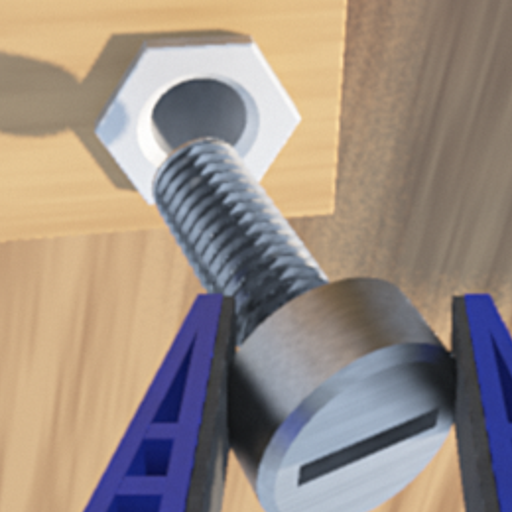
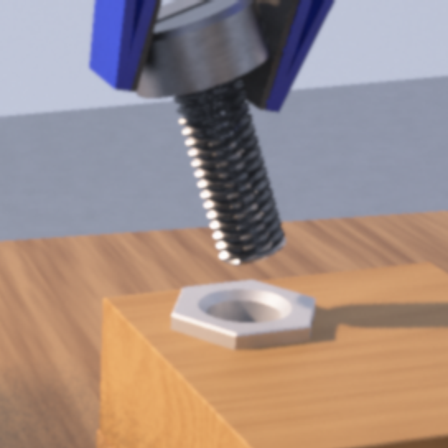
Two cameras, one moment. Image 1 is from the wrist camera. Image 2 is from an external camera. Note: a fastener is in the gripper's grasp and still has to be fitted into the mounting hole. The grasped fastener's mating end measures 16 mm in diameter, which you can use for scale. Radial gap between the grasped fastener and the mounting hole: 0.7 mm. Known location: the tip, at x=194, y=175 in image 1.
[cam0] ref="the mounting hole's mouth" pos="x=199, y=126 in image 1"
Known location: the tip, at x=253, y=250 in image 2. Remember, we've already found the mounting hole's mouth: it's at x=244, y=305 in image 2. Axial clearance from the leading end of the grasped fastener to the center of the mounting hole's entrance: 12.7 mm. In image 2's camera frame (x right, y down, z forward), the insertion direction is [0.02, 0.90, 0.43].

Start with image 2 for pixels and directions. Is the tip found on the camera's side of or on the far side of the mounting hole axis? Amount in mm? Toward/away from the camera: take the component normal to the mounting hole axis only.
2.4 mm to the far side
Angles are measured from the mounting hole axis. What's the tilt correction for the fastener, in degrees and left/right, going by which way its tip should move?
18.3° left
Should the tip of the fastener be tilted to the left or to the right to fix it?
The tip should be tilted to the left.
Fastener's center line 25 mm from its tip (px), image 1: x=259, y=275
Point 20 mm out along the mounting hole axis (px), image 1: x=211, y=191
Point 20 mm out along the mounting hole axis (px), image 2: x=250, y=223
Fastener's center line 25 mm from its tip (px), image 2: x=225, y=150
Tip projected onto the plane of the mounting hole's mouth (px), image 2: x=250, y=302
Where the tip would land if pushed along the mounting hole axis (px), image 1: x=187, y=135
